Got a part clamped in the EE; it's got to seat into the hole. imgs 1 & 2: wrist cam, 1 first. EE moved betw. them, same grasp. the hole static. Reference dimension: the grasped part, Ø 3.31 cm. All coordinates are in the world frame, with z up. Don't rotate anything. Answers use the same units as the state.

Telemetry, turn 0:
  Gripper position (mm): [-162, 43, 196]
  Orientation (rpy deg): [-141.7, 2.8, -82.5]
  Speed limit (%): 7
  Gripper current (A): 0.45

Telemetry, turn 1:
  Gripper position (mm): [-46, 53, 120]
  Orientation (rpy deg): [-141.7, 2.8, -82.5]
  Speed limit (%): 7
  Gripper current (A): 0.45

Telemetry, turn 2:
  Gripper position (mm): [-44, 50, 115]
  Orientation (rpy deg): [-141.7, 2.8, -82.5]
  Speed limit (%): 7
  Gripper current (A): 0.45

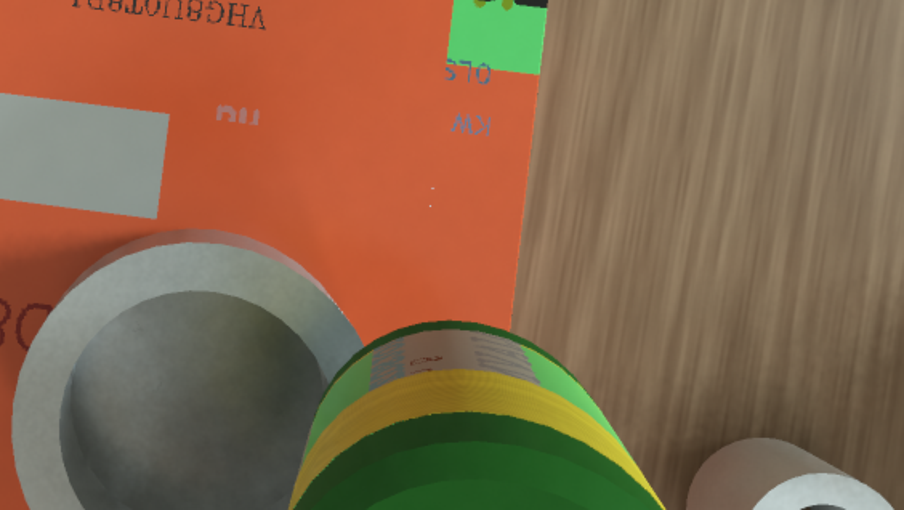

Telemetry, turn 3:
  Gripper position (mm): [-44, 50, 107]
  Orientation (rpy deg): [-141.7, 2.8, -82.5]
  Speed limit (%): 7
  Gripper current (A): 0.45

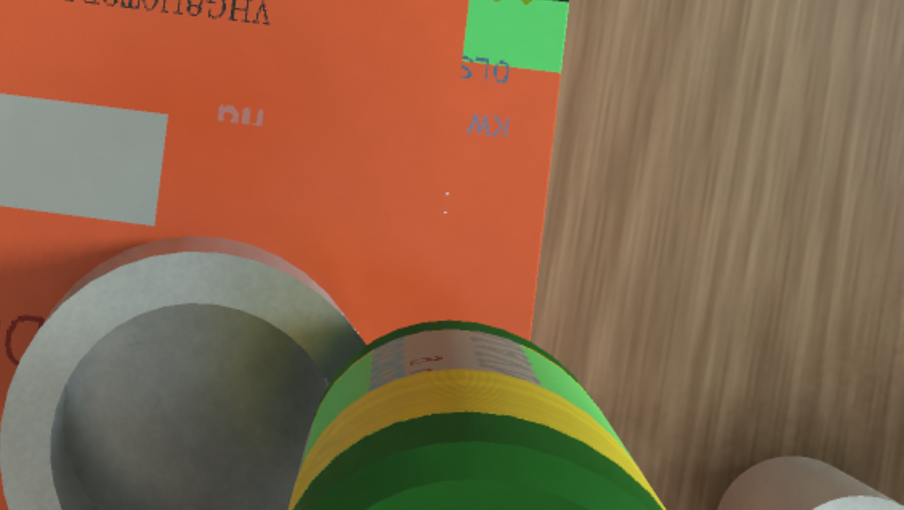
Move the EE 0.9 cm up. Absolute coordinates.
[-44, 50, 116]

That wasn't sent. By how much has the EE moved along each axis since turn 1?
[2, -3, -13]
